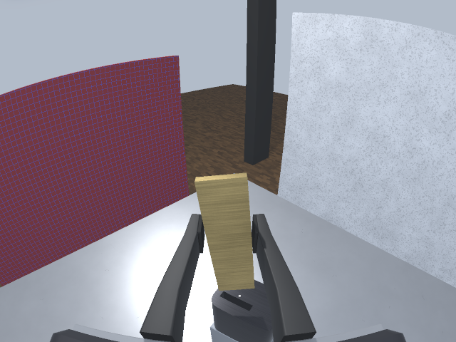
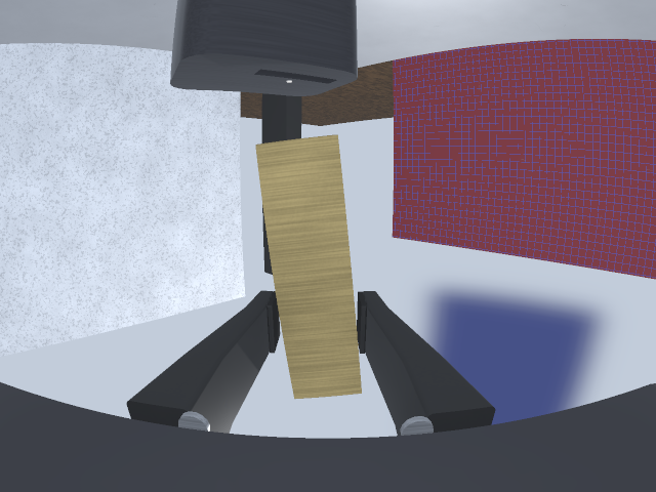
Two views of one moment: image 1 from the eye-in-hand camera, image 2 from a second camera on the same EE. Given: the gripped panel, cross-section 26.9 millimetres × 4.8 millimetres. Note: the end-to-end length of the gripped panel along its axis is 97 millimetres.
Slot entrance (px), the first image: [236, 301]
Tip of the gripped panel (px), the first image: [236, 287]
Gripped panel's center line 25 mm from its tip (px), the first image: [233, 267]
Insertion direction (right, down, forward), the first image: [0.00, 0.87, 0.50]
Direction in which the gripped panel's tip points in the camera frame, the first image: [0.11, 0.87, 0.47]
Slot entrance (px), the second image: [297, 76]
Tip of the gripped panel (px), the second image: [296, 139]
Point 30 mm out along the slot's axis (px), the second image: [296, 164]
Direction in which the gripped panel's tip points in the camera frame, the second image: [-0.11, -0.97, -0.22]
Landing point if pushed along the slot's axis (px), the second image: [297, 76]
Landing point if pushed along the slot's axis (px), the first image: [235, 301]
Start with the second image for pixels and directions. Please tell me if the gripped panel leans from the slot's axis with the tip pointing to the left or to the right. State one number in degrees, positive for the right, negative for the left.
-6
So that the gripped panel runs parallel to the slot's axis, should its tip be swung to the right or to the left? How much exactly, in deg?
6 degrees right
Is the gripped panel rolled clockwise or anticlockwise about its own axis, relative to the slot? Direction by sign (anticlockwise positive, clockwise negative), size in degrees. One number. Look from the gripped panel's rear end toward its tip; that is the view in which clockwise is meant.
32
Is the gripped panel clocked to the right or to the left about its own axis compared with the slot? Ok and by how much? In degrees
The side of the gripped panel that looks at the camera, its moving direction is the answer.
32 degrees left
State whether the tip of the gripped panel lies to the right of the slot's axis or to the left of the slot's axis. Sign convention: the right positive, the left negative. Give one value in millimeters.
0.1
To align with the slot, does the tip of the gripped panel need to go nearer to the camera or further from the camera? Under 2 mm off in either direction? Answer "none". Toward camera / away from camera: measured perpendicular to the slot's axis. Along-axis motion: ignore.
none
